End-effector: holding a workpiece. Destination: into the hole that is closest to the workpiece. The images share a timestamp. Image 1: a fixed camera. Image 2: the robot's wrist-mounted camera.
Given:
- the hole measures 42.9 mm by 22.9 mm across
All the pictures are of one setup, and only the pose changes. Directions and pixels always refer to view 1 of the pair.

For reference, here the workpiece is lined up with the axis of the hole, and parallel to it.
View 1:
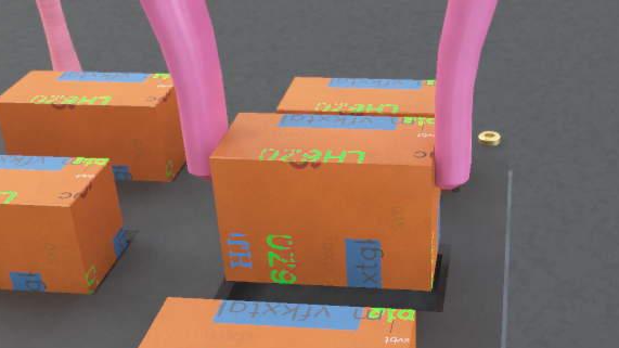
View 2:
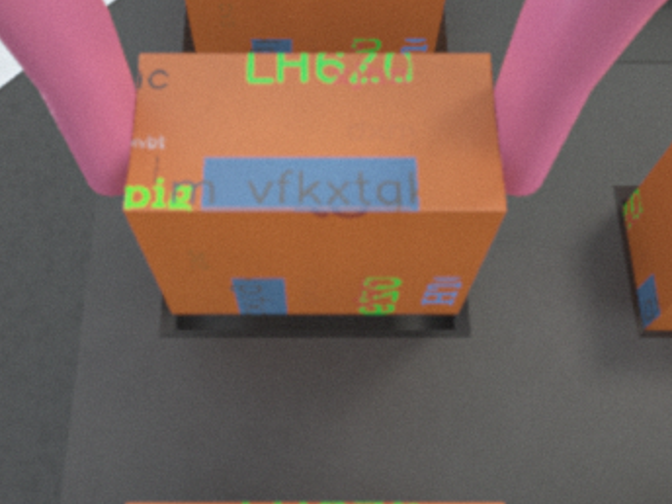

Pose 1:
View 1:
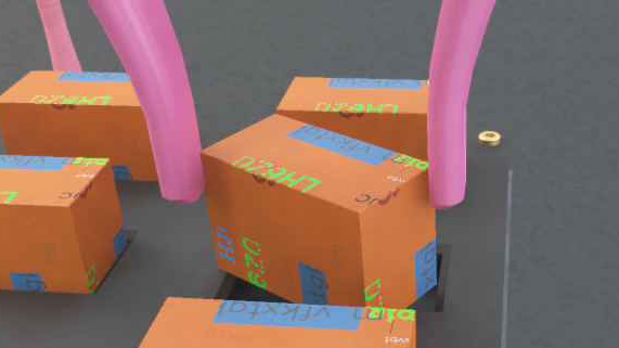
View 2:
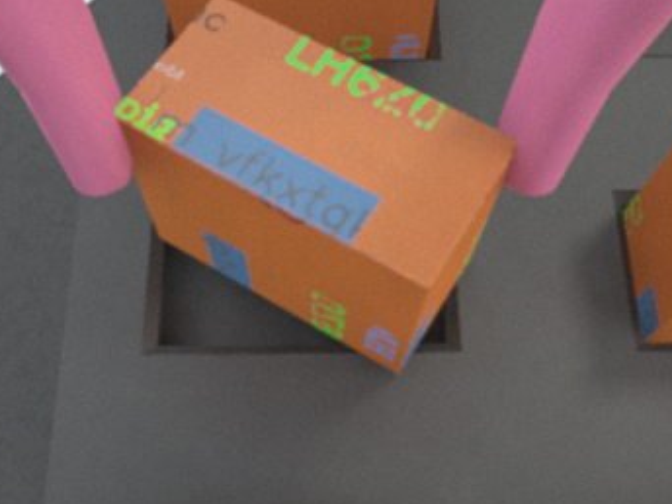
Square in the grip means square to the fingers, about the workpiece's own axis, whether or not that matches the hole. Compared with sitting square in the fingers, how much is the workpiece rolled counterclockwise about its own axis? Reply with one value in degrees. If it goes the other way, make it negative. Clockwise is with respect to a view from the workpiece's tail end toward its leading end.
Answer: -31.9
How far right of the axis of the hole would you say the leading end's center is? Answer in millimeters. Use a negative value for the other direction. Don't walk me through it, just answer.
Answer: -2.6
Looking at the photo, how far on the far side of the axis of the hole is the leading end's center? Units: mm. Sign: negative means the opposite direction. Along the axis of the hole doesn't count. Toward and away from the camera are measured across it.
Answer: -2.9
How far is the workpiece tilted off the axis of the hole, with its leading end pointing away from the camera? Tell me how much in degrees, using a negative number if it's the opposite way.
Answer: 1.6
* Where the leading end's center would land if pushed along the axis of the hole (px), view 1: (325, 279)
